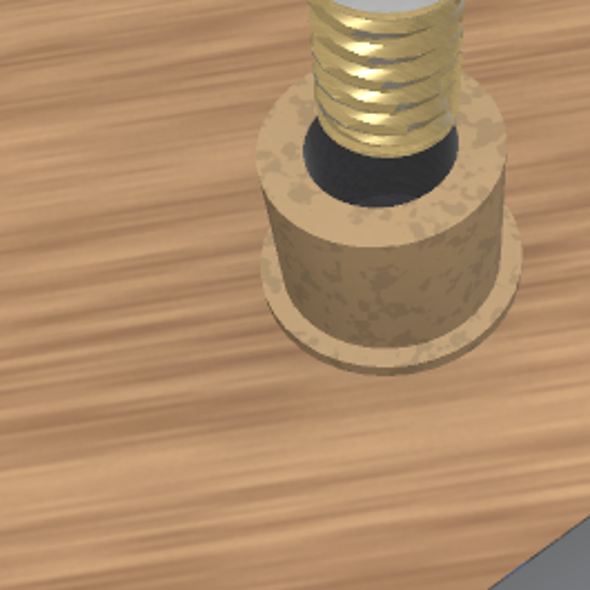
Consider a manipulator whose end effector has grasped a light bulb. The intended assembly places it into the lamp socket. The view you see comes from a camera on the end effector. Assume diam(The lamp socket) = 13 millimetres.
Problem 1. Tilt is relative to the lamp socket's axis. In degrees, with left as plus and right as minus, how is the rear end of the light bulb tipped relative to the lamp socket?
-4°

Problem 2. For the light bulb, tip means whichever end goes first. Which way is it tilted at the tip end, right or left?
left

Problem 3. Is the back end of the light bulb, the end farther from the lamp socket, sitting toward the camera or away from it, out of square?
Away from it

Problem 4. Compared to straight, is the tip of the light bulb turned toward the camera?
Yes

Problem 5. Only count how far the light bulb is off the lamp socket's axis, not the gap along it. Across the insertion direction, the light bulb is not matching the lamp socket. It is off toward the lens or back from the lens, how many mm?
Back from the lens, 2 mm.

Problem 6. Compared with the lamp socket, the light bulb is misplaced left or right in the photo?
Right
